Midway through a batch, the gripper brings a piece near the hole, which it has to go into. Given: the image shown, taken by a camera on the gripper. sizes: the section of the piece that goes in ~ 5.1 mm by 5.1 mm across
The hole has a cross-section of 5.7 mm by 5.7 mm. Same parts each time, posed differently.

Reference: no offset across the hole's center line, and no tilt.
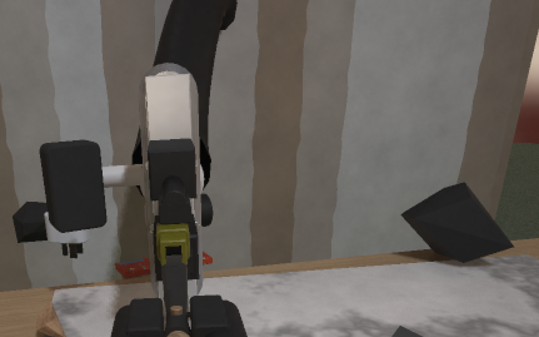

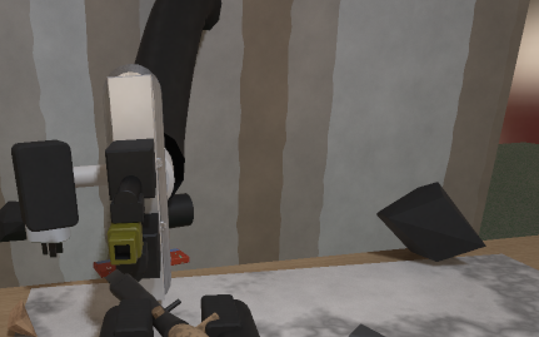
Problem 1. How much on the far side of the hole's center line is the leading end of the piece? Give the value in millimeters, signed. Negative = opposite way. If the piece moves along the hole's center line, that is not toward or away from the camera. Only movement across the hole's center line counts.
4.8
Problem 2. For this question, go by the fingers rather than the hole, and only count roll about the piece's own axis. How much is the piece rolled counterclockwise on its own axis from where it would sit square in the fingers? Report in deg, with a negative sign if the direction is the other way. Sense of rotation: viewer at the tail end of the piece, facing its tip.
28
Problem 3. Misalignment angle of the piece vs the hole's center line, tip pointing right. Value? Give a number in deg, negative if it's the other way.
-18
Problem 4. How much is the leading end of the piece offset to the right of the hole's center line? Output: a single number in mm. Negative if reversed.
-0.4
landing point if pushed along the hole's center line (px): (118, 264)

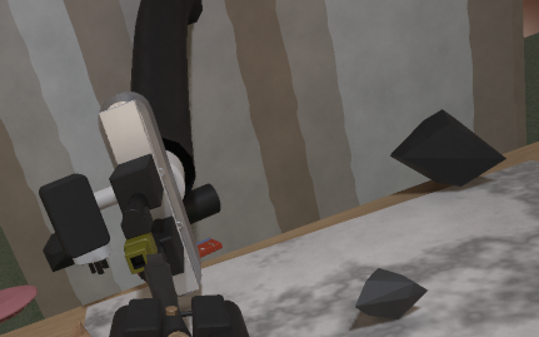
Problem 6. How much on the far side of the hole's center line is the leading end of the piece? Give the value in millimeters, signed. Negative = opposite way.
-17.6
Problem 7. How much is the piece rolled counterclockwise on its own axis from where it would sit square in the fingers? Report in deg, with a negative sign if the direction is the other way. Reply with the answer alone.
0
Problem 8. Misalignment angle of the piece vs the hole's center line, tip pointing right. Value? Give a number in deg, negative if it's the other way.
-8
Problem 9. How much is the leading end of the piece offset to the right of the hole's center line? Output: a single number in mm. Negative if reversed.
5.9
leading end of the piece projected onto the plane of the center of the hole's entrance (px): (159, 225)

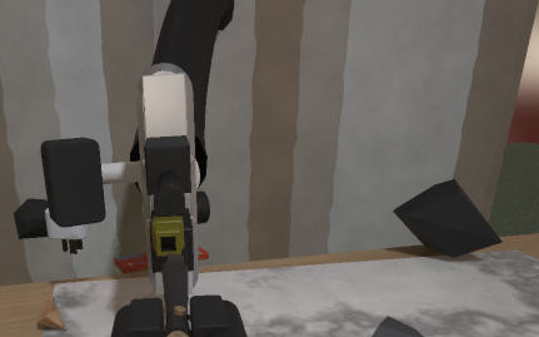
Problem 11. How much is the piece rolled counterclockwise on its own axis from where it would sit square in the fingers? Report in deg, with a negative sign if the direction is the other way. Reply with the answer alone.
-15
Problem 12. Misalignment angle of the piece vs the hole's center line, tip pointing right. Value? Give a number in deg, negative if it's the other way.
0
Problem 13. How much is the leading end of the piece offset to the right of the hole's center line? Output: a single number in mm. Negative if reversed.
2.0
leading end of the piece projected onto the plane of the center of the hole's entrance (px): (173, 243)

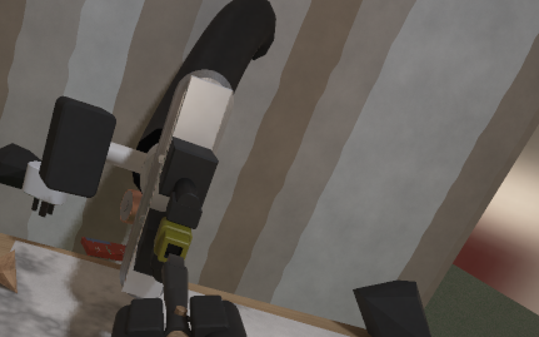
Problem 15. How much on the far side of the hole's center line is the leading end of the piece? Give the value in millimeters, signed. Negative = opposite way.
-0.2
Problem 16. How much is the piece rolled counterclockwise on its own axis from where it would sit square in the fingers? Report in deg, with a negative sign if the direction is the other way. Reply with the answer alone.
-22
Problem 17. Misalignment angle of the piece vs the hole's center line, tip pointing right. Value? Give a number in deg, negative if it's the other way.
0
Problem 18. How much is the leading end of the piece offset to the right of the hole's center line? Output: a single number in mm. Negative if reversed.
0.1
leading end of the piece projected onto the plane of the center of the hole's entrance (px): (173, 251)

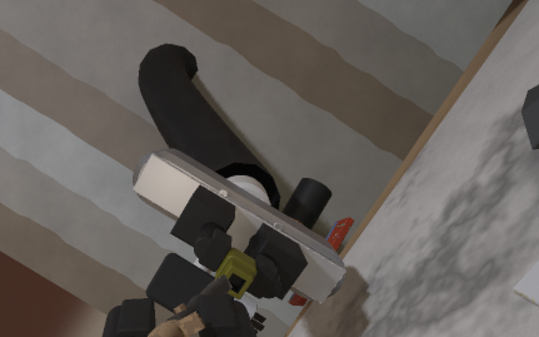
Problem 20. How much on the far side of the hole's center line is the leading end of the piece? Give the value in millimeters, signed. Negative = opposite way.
-1.9
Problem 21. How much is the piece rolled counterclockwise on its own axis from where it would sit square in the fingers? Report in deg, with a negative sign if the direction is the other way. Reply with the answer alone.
30
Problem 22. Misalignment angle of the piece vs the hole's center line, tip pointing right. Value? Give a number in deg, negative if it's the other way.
10
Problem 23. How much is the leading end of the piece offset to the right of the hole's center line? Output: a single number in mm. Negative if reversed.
-4.4
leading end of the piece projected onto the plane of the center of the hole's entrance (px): (223, 277)

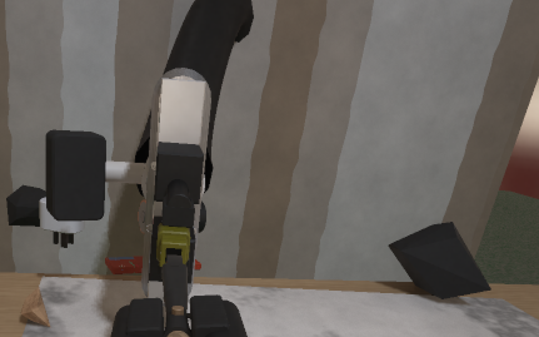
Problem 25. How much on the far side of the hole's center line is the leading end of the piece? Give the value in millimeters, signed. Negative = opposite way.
-1.5
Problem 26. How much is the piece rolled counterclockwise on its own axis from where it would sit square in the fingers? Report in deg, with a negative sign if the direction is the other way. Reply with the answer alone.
-6
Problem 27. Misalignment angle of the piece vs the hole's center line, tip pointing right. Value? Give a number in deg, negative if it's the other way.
0
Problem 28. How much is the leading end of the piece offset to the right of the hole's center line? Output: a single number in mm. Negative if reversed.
0.2
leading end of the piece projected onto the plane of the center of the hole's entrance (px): (173, 251)
